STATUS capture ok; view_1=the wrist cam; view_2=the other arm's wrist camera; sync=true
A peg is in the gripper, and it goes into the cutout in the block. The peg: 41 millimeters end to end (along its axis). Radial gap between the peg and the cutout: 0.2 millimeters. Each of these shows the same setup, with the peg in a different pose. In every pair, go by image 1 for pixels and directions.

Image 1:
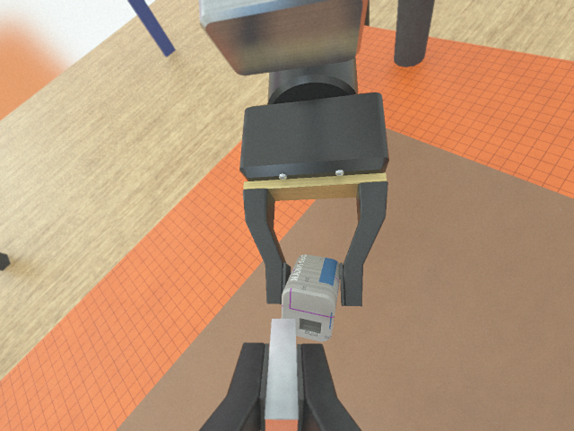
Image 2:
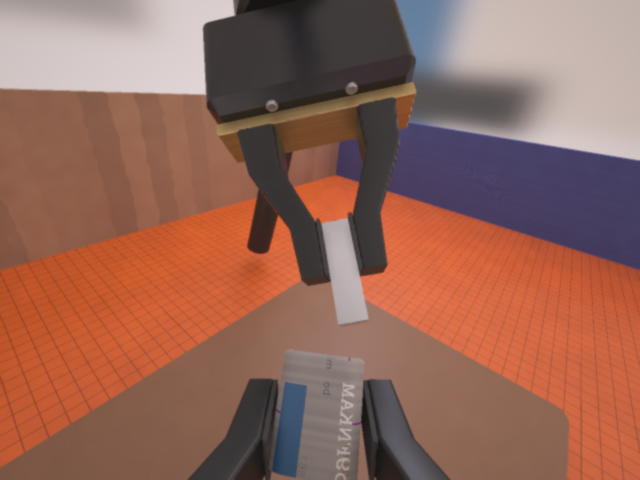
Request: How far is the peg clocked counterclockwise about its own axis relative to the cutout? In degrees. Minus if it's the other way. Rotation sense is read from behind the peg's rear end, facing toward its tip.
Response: 0
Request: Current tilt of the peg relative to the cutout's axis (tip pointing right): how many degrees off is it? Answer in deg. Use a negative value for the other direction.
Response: -15
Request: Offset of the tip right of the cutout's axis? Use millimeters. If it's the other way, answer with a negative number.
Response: -12.8
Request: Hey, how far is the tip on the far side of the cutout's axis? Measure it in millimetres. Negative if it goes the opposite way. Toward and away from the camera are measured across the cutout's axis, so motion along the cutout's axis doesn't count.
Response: -8.0
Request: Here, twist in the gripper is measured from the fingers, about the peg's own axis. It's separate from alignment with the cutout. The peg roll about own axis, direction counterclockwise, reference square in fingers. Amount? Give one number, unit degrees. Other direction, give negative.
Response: 0
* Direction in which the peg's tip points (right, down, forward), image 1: [0.00, -0.43, 0.90]

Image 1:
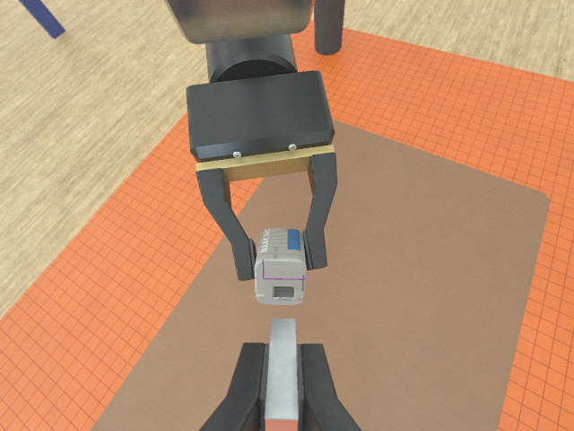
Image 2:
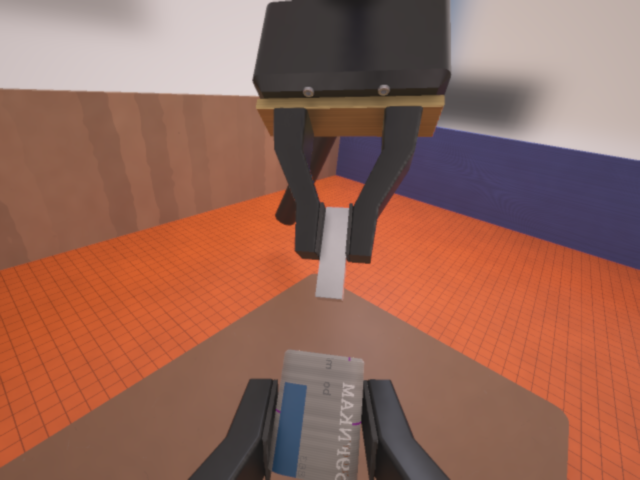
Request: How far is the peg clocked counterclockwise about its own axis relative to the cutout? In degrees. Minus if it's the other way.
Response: 0
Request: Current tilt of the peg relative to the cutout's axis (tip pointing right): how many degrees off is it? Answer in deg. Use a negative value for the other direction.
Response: 0
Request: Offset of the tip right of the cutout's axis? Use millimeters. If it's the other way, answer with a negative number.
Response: 0.0
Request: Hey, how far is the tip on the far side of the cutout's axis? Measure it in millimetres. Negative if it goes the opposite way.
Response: 0.0
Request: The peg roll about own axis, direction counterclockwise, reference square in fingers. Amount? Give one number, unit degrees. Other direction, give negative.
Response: 0
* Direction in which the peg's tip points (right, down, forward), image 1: [0.00, -0.43, 0.90]
